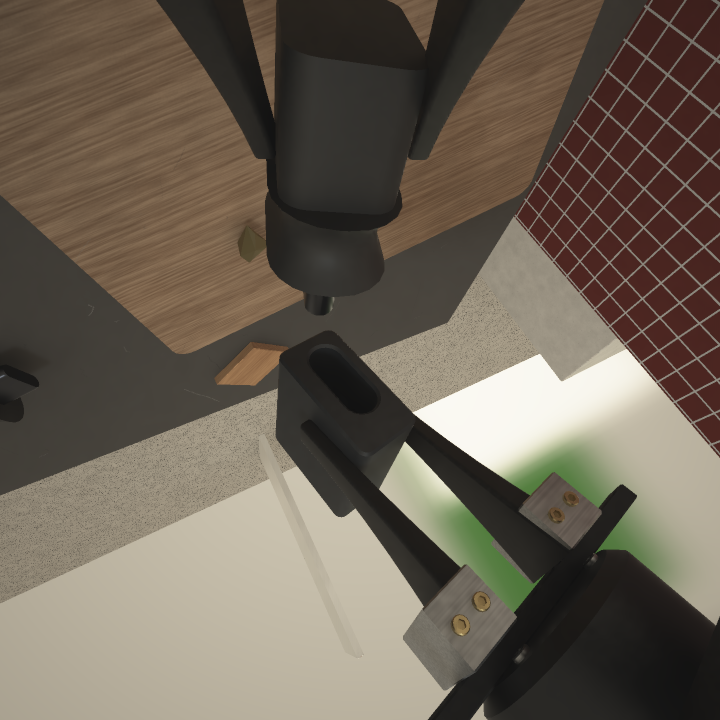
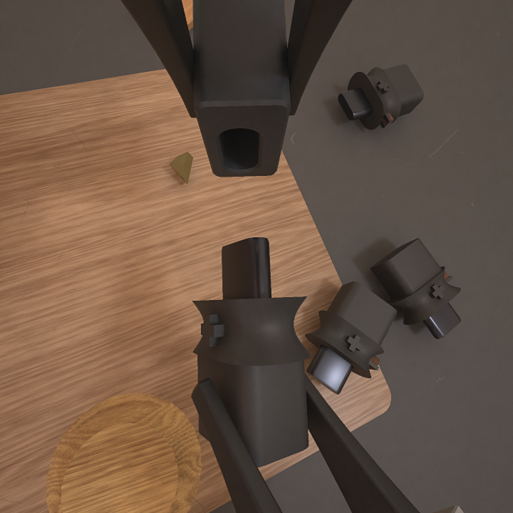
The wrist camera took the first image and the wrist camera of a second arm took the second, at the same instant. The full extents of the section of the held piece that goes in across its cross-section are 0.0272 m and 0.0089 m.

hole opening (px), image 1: [343, 377]
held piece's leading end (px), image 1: [315, 285]
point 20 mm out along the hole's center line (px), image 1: [352, 340]
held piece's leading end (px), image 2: [243, 243]
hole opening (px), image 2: [240, 154]
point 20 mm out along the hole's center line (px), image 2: [242, 212]
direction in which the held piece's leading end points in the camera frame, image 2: [-0.04, -0.99, 0.13]
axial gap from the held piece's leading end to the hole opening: 0.0269 m
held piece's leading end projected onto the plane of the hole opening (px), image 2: [241, 176]
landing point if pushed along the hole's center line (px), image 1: [308, 339]
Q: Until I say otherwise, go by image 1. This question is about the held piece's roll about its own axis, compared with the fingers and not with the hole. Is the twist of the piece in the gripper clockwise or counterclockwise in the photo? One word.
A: counterclockwise
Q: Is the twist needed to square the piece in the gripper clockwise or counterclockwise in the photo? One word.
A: clockwise
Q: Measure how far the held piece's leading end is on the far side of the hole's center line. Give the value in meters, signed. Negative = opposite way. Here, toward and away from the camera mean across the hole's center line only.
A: 0.0141
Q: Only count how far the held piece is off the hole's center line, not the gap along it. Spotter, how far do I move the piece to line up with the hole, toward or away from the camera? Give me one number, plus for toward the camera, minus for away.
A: +14.1 mm
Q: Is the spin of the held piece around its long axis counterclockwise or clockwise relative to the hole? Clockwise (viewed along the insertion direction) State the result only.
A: clockwise
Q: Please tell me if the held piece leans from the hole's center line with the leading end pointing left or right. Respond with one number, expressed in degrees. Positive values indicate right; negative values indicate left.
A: 0
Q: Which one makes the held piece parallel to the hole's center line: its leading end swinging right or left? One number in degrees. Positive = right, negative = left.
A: 0
